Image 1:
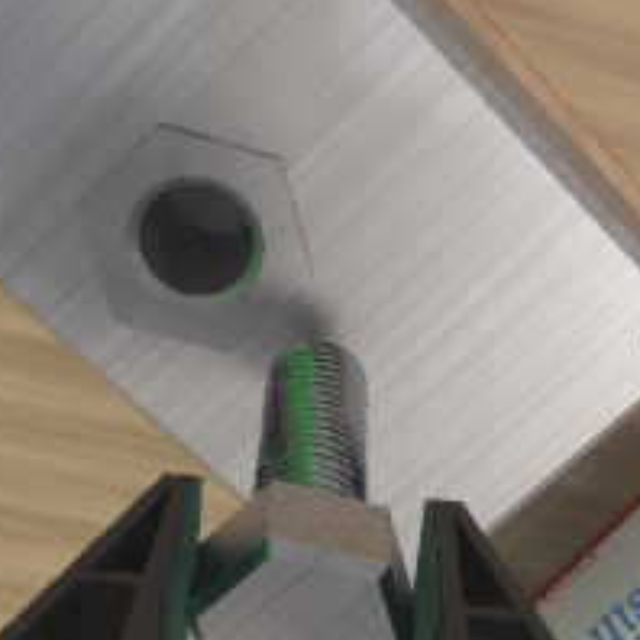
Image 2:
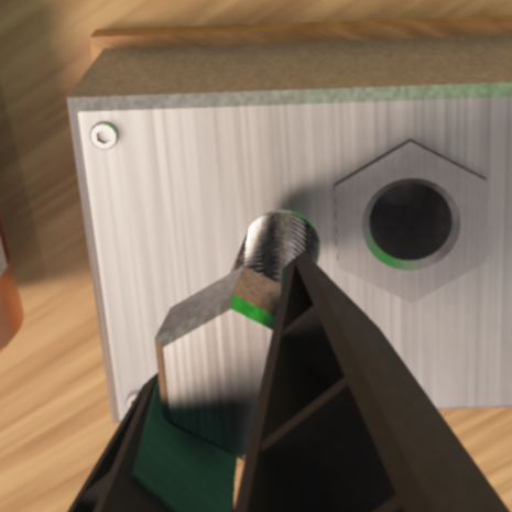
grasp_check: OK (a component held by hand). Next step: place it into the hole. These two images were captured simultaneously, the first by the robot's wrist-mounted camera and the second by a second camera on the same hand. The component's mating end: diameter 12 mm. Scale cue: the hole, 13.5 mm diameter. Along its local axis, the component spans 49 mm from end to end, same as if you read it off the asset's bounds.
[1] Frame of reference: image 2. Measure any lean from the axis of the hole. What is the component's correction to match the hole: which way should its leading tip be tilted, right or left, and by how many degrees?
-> Left, 4 degrees

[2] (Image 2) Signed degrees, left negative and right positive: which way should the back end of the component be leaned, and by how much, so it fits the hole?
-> +4°

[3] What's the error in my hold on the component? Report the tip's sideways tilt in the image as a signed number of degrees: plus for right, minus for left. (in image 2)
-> 4°

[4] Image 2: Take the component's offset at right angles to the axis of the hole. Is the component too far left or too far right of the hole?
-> left

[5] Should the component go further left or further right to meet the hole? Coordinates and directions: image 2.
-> right

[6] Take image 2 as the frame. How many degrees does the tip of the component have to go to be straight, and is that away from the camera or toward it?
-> 4°, toward the camera

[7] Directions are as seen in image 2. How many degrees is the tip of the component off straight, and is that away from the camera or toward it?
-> 4°, away from the camera
